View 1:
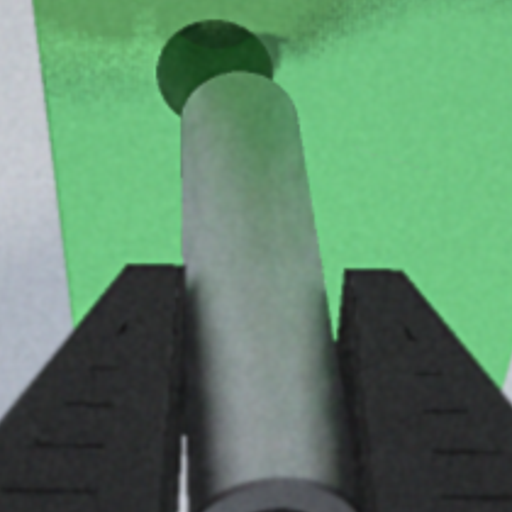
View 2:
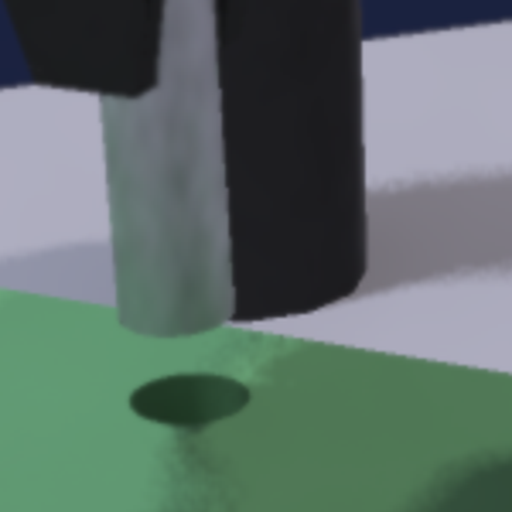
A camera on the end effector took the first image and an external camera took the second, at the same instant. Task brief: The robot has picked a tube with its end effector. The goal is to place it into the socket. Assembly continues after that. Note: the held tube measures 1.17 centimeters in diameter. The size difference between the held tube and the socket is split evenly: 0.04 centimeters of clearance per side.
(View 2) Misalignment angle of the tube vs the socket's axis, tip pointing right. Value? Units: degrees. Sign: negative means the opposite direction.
1

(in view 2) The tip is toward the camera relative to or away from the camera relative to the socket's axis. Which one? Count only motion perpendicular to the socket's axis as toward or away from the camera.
Toward

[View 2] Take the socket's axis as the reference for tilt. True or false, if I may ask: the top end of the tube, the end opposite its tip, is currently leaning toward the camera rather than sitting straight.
True

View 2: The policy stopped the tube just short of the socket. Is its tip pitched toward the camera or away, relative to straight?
Its tip is pitched away from the camera.
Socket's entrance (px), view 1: (215, 76)
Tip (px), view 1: (239, 126)
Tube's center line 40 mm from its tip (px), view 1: (265, 422)
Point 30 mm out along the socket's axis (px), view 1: (213, 248)
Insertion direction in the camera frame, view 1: [-0.03, -0.72, 0.69]
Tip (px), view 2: (176, 312)
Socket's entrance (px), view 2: (189, 398)
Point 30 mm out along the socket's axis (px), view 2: (176, 123)
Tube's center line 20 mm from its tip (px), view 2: (162, 127)
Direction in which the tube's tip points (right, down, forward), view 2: [0.03, 0.93, 0.36]
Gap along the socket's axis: 10.7 mm
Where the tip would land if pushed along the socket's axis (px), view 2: (181, 408)
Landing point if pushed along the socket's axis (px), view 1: (238, 73)
